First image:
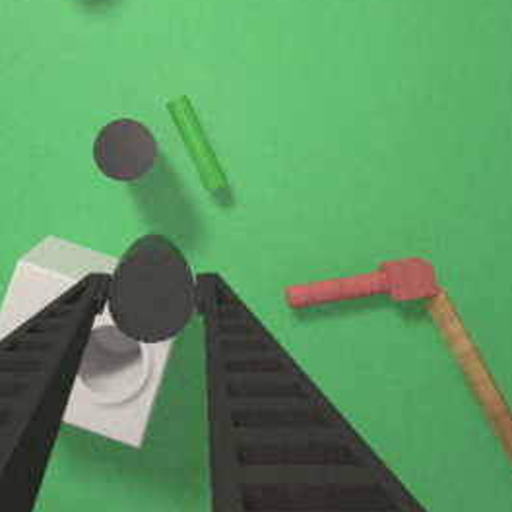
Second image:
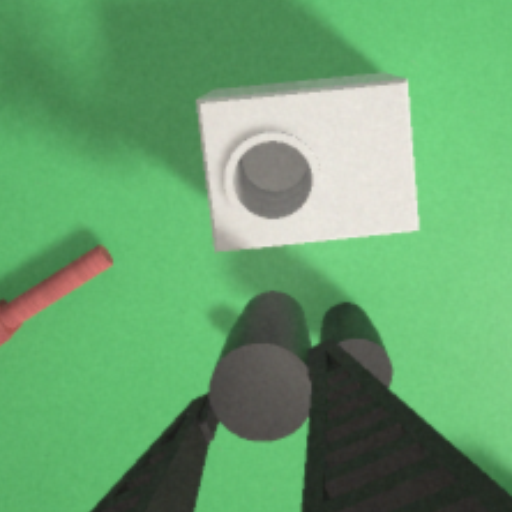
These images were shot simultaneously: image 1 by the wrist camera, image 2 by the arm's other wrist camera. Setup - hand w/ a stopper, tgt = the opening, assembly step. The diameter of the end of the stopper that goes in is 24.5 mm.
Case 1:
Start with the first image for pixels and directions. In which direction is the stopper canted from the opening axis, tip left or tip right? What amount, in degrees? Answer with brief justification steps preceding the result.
Tip at (152, 262)
30 mm back along its center line: (152, 288)
If it were straight, that would be at (146, 287)
The difference has a component of 5.6 px right
At about 3.3 px/mm, that's 5.6 / 3.3 = 1.7 mm
Its tail end leans asin(1.7 / 30) = 3° that way, so its tip points left
Answer: left, 3 degrees
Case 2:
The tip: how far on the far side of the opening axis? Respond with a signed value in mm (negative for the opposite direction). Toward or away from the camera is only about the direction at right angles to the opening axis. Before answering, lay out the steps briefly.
The first image: tip at (152, 262), opening at (109, 359)
The second image: tip at (273, 322), opening at (272, 180)
Let g be the gap along the axis, d the offset away from the first image's camera, and s the offset to the right in the first image
s ≈ 5.1 mm
In the first image it looks -33.0 mm out along the axis: 0.4 g + 0.91 d - 0.03 s = -33.0
In the second image it looks 42.6 mm out along the axis: 0.22 g - 0.95 d + 0.22 s = 42.6
Solving: g = 11.3 mm, d = -41.1 mm
Answer: -41.1
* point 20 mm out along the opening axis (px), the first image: (100, 386)
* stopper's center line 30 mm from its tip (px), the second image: (264, 376)
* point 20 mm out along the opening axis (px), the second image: (271, 195)
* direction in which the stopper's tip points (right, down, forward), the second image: [0.02, -0.14, 0.99]
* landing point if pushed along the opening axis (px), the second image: (274, 306)
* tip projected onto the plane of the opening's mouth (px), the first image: (154, 254)
